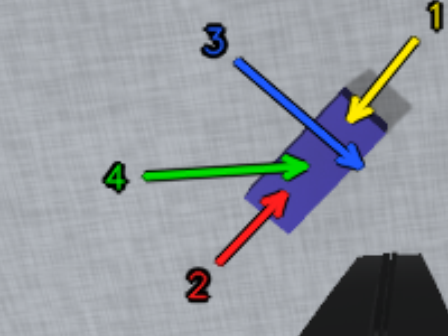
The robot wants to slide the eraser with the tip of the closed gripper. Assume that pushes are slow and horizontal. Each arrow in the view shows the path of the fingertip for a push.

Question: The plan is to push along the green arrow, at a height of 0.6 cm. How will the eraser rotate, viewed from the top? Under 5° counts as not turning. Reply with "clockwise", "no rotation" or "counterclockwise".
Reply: counterclockwise
